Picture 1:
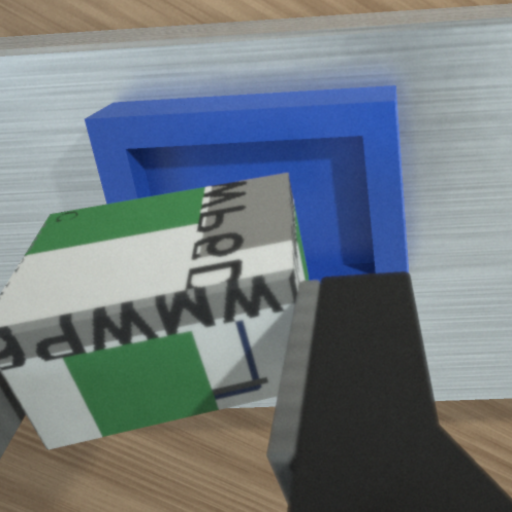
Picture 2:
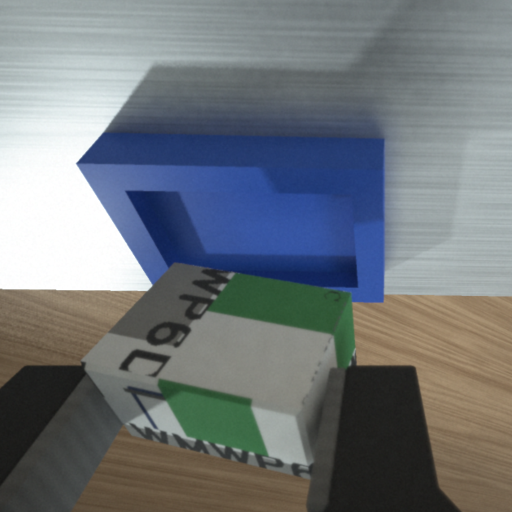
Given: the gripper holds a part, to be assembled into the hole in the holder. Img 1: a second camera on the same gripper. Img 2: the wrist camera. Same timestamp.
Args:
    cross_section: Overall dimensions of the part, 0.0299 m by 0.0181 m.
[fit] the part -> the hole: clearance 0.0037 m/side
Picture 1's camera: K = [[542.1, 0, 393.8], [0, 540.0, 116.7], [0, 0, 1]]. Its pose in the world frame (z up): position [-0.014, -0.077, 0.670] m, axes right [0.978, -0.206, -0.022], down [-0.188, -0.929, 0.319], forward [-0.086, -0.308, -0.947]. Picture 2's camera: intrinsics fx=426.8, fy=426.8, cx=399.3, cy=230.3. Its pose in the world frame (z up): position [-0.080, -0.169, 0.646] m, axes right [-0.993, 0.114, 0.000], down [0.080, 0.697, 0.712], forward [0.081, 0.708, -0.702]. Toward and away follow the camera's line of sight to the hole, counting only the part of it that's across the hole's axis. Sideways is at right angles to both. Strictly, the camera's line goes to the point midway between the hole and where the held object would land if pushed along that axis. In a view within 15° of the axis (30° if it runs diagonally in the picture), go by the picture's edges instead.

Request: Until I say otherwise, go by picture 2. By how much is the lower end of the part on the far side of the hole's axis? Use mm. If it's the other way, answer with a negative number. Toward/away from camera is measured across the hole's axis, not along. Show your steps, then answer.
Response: Picture 2: leading end at (271, 312), hole at (255, 244)
Picture 1: leading end at (190, 244), hole at (255, 215)
Let g be the gap along the axis, d the offset away from picture 2's camera, and s the offset to the right in picture 2
s ≈ 5.9 mm
In picture 2 it looks 10.4 mm out along the axis: 0.77 g + 0.64 d - 0.03 s = 10.4
In picture 1 it looks 7.3 mm out along the axis: 0.54 g - 0.82 d + 0.18 s = 7.3
Solving: g = 13.0 mm, d = 0.9 mm
Answer: 0.9
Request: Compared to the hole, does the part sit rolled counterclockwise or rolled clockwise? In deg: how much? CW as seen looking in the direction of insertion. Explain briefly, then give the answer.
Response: Across its leading end, its midline runs from (195, 299) to (351, 327)
Matched to the hole, that would run from (195, 297) to (351, 329)
So it's rolled about 1° counterclockwise
Answer: Counterclockwise, 1°
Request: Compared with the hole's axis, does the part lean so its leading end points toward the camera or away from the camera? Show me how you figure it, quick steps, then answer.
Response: If it were straight, the part would be seen about 58° from end-on
It's seen about 56° from end-on
Its back end leans 58 - 56 = 2° toward the camera, so its leading end points away from the camera
Answer: Away
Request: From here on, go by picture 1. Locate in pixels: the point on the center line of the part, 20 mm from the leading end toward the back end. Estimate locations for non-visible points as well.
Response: (165, 362)
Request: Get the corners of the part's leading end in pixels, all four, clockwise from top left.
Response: (58, 214), (284, 174), (303, 269), (100, 310)
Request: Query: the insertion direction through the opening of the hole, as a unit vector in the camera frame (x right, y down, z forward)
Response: [0.02, -0.32, 0.95]
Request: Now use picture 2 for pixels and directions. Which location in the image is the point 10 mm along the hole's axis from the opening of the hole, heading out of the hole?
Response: (241, 287)
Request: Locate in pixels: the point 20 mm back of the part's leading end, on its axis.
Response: (204, 423)
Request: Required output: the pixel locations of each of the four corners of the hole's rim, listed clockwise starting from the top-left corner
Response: (124, 190), (351, 194), (358, 287), (178, 284)
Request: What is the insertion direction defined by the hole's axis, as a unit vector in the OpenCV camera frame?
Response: [0.00, -0.71, 0.70]
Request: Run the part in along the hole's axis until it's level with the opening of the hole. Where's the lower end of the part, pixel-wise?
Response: (285, 255)
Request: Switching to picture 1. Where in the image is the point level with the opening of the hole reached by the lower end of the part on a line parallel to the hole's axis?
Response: (221, 200)
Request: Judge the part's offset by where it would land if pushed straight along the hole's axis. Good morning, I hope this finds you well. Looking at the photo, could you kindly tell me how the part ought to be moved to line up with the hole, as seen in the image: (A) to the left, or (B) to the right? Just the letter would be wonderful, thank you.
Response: B
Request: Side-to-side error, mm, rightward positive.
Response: -5.9 mm
